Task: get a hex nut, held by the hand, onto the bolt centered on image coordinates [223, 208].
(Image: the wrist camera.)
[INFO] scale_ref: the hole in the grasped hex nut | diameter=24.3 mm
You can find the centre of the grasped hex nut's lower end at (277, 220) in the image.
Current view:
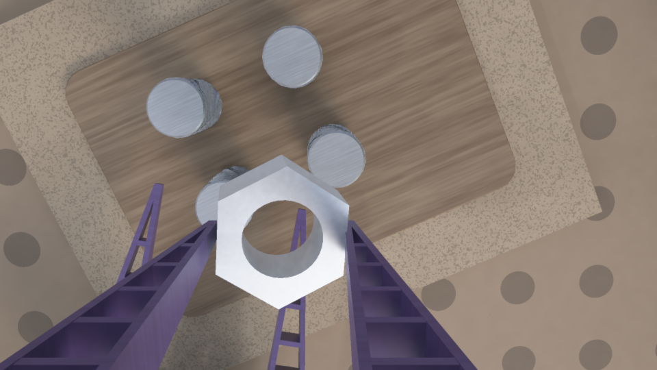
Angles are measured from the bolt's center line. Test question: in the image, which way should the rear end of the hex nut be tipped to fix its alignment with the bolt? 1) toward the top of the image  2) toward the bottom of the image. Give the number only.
1

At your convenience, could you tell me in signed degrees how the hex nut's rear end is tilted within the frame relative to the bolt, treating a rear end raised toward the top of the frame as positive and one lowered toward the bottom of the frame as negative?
-3°

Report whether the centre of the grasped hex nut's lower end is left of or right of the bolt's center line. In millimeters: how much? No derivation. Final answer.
right, 24.3 mm

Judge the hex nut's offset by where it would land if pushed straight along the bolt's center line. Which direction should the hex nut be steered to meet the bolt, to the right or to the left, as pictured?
It should be steered to the left.

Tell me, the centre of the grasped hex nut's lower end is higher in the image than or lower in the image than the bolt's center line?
higher

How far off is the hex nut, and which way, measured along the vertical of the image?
4.8 mm toward the top

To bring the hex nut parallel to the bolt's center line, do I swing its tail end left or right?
left

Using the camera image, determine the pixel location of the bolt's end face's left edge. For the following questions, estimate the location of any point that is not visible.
(196, 209)

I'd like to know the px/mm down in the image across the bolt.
2.4

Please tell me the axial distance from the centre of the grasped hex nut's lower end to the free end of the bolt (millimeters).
40.6 mm

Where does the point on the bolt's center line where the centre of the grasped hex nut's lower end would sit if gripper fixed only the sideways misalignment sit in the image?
(204, 235)

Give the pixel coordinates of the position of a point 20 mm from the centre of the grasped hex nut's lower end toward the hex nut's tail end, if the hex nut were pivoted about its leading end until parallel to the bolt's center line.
(273, 236)

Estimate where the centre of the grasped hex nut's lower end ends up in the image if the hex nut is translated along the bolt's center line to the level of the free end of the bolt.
(283, 196)
